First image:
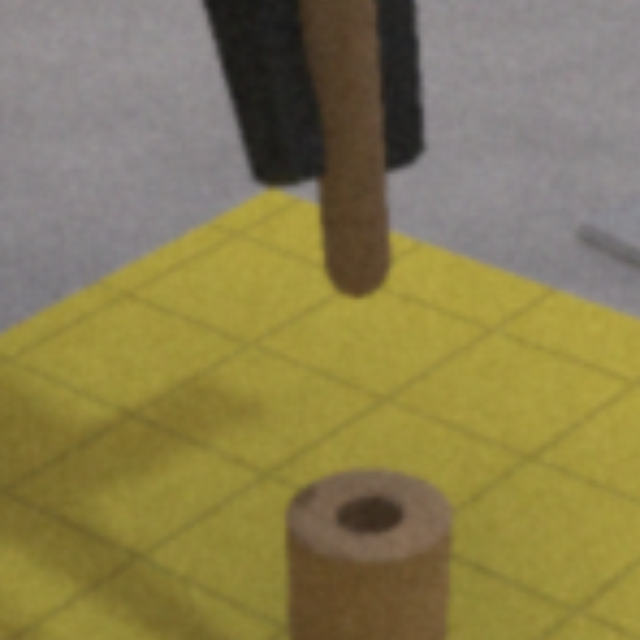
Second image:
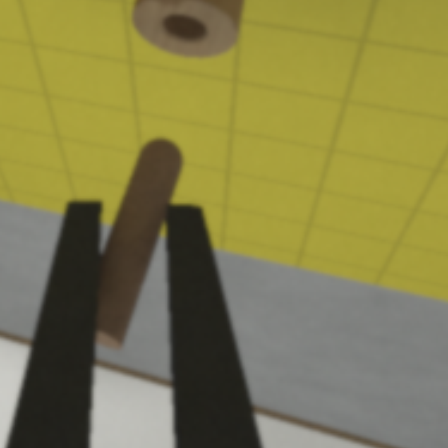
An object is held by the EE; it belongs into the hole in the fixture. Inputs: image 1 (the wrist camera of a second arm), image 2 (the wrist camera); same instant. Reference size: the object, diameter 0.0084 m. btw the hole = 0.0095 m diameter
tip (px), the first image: (360,292)
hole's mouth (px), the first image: (369,512)
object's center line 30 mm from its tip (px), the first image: (339,33)
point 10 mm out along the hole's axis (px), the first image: (370,442)
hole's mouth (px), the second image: (183,28)
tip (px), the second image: (167,141)
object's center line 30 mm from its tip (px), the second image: (110,301)
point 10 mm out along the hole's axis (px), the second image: (174,69)
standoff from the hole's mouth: 27.7 mm
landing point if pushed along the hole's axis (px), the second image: (194,20)
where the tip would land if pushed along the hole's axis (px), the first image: (358,495)

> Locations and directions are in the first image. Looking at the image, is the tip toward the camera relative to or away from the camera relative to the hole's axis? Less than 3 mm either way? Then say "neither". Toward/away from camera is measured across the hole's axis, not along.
away

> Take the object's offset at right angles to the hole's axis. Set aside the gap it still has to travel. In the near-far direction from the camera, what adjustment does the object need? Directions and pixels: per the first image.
Move it nearer the camera.

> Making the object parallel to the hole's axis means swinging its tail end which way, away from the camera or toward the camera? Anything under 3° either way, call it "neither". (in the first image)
away

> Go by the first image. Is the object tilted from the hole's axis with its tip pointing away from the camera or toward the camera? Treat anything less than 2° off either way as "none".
away
